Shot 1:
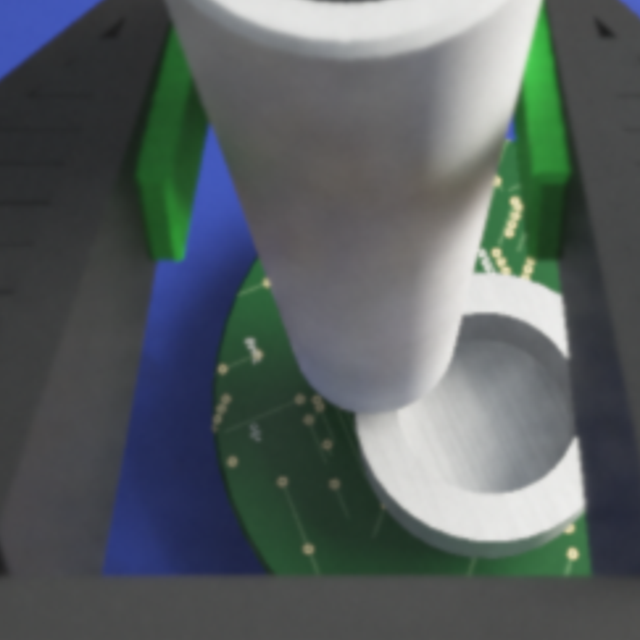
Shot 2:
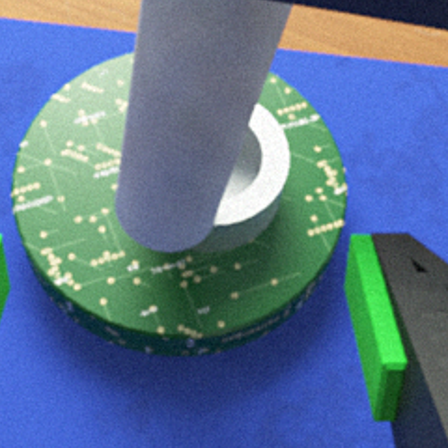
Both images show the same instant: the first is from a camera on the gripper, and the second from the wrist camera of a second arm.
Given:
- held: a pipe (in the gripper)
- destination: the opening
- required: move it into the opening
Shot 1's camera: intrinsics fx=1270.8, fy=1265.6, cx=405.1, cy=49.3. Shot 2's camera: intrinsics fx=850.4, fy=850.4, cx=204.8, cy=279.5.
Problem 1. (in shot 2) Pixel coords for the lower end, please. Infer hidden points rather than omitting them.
(165, 205)
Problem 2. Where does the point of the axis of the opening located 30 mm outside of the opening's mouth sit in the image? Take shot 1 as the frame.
(502, 333)
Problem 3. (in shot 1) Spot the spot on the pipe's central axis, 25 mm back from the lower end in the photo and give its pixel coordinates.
(371, 291)
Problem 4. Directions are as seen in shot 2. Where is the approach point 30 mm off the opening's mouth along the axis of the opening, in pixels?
(215, 76)
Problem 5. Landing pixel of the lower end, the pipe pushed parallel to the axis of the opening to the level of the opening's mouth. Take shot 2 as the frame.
(165, 211)
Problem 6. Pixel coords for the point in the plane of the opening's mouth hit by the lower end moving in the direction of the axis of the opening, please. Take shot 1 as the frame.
(374, 337)
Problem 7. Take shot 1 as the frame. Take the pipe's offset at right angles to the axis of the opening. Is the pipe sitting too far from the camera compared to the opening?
Yes
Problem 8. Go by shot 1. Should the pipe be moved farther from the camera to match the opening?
No
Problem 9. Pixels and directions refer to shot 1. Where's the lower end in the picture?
(373, 330)
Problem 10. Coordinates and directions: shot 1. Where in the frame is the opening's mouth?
(488, 399)
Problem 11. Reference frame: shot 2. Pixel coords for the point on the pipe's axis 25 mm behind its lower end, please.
(180, 145)
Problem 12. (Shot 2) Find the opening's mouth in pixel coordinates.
(209, 154)
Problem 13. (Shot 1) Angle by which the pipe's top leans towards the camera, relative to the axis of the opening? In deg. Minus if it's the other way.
7
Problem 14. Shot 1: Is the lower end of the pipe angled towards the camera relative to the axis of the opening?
no
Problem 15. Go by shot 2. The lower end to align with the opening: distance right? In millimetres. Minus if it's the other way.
9.6
